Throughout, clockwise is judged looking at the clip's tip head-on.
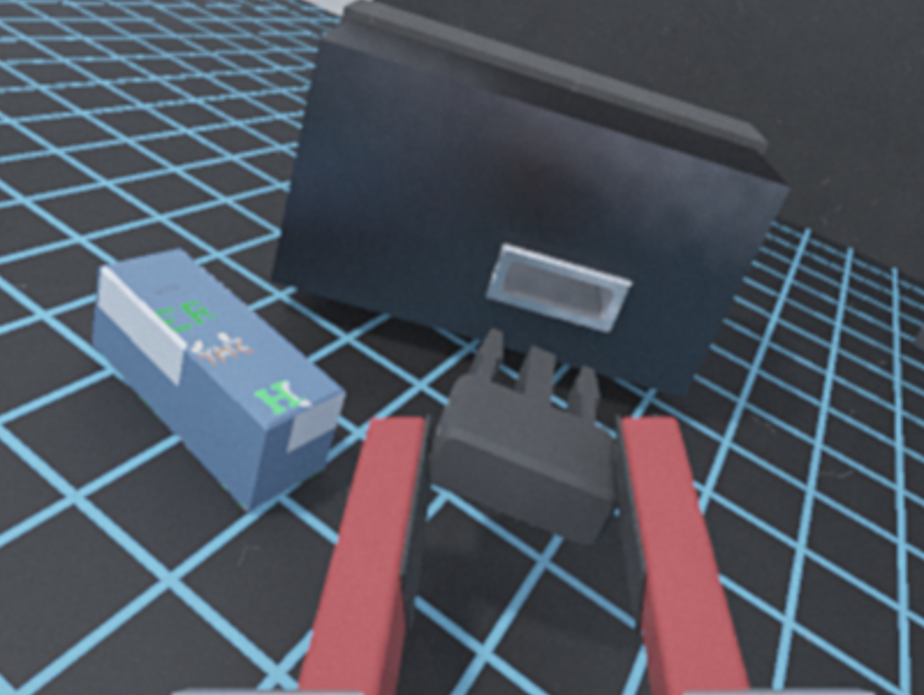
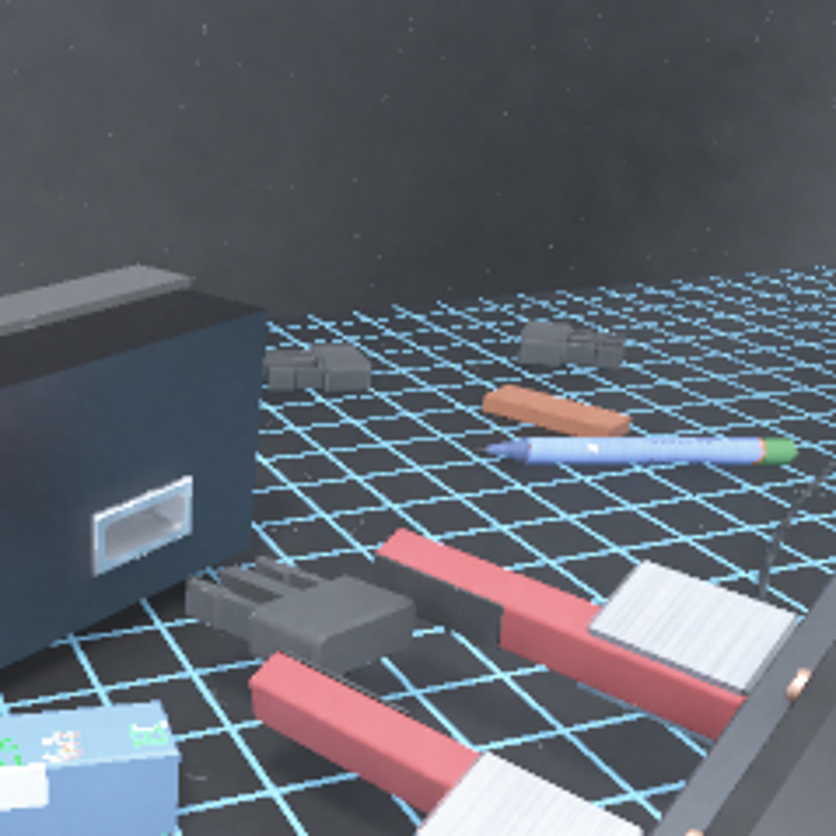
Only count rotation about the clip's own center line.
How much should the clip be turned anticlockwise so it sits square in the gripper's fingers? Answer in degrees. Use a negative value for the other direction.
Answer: -22
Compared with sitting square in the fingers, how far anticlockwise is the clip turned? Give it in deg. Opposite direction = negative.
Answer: 22
